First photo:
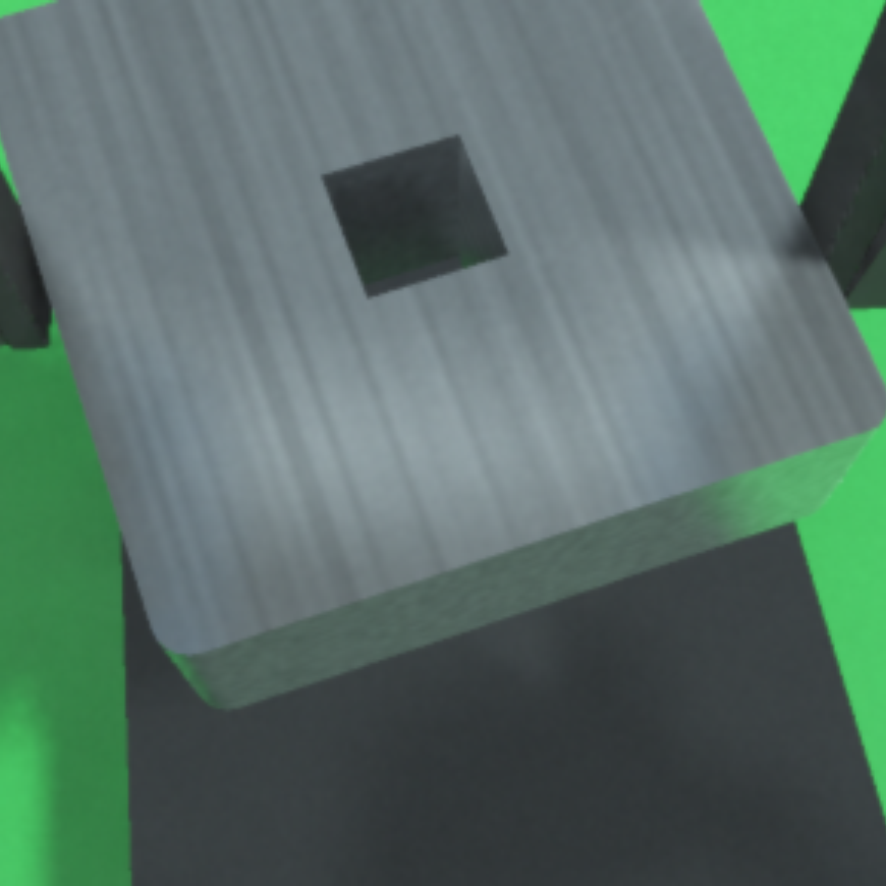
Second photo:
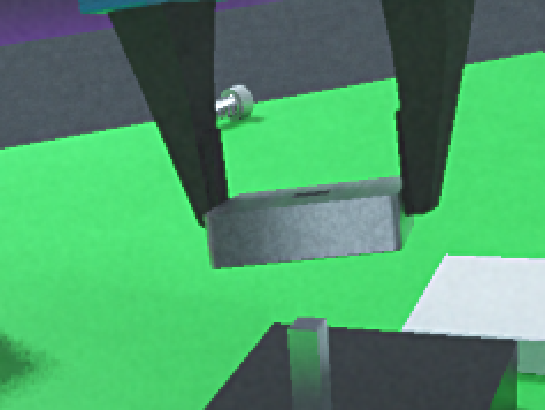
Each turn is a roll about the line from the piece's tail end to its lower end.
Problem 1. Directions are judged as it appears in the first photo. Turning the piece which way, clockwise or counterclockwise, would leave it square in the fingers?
clockwise

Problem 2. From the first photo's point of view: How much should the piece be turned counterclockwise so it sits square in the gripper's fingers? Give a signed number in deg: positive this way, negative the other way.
-17

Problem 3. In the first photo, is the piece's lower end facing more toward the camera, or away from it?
away
